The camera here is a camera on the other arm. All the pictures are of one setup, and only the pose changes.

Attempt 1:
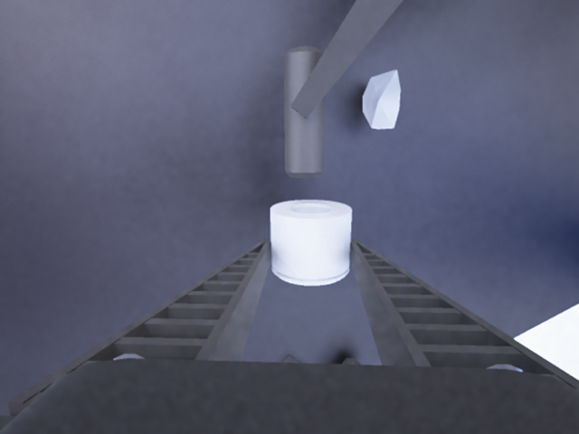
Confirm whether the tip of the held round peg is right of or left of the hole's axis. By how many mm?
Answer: Left, 2 mm
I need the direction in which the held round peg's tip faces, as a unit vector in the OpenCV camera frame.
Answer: [0.01, 0.98, 0.20]
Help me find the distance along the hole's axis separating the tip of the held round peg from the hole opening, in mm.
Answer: 12 mm

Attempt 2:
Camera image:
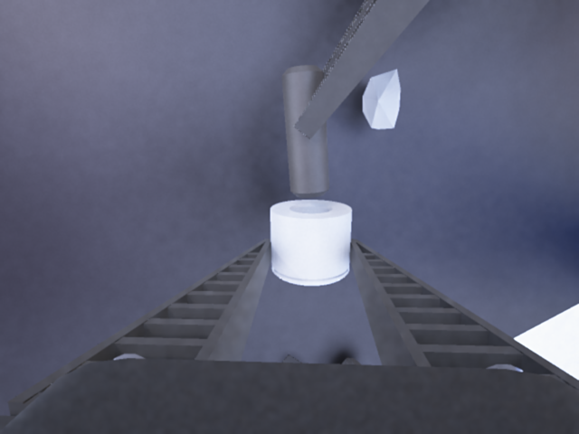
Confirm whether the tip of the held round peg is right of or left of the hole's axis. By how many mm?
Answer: 0 mm
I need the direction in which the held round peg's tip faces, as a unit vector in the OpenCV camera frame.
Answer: [0.08, 0.96, 0.27]
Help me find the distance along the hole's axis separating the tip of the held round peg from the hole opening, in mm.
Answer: 5 mm

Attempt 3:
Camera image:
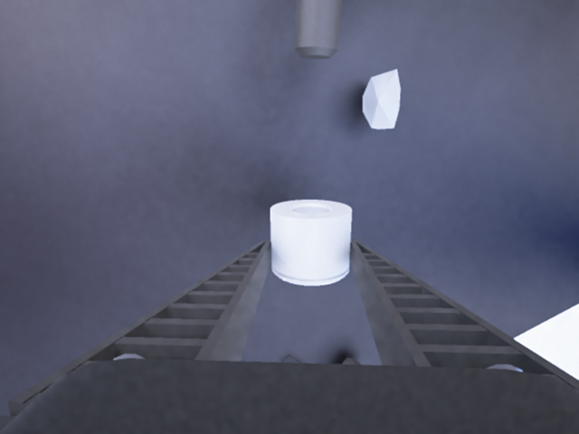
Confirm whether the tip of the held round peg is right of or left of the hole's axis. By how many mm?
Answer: Right, 1 mm
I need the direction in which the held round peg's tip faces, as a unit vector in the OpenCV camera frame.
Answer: [-0.04, 0.94, 0.33]
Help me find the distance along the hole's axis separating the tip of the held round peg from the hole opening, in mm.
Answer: 50 mm

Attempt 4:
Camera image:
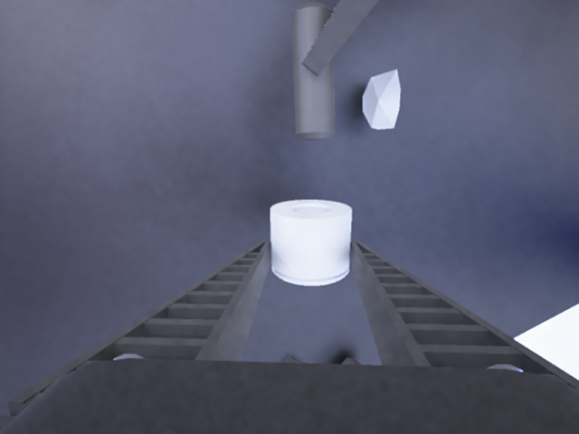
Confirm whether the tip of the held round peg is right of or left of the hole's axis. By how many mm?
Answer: Right, 1 mm
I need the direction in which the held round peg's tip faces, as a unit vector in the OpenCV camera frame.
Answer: [0.05, 0.98, 0.18]
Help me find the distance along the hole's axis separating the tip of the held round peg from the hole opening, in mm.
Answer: 25 mm

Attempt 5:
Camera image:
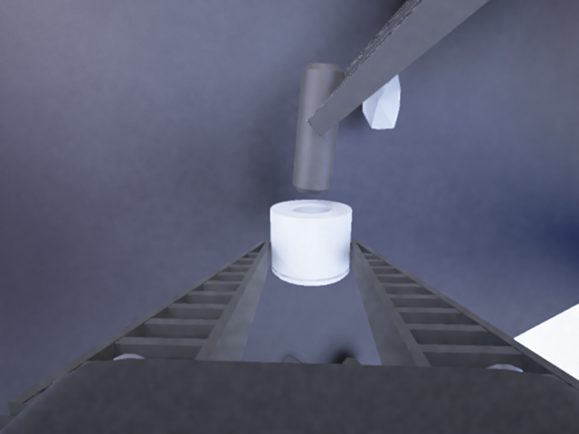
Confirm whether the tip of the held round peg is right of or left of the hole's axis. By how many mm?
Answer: 0 mm
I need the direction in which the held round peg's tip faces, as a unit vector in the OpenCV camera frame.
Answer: [-0.08, 0.95, 0.31]
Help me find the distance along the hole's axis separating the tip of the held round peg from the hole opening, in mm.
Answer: 6 mm

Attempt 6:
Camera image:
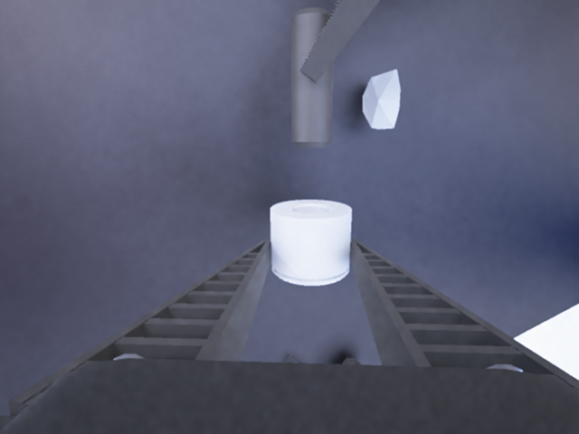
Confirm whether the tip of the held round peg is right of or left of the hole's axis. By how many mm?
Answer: 0 mm
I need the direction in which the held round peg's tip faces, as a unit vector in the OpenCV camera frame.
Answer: [0.01, 0.97, 0.26]
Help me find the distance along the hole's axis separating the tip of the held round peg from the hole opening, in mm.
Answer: 22 mm
